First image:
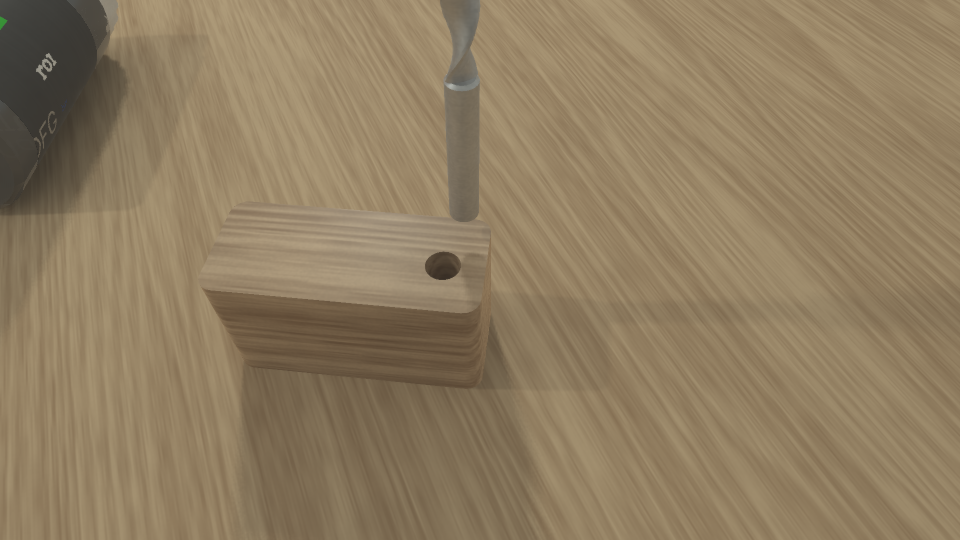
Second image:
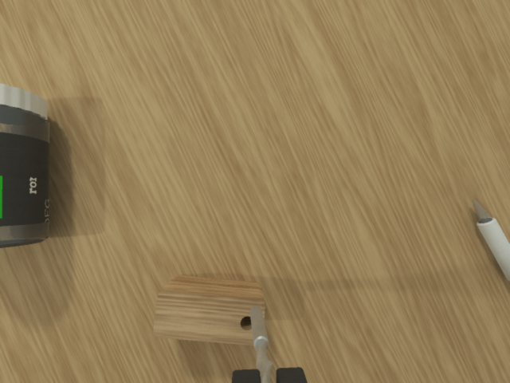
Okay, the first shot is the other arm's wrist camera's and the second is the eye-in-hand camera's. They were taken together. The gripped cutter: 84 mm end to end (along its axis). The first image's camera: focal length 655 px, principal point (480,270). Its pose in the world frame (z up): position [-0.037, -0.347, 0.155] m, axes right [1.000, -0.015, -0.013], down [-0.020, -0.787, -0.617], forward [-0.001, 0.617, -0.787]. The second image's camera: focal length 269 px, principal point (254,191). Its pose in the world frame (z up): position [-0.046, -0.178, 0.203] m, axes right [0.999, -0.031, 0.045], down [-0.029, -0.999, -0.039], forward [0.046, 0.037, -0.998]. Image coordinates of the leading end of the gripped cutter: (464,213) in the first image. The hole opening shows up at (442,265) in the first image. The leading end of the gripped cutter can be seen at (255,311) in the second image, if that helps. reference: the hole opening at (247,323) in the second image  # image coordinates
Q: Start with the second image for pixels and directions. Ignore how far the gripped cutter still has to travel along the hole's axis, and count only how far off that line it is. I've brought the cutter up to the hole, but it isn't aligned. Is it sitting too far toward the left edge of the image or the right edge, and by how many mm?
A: The right edge, 5.6 mm
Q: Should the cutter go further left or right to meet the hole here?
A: left
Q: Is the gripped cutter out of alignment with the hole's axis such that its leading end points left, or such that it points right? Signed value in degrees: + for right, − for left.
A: -1
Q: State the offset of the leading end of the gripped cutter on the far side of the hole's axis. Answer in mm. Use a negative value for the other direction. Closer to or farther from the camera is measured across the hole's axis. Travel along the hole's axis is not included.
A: -9.7
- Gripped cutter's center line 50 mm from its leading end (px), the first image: (460,16)
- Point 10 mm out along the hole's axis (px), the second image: (247,331)
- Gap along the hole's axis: 7.0 mm
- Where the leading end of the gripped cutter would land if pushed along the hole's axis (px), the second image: (255,306)
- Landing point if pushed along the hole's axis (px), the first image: (465,233)
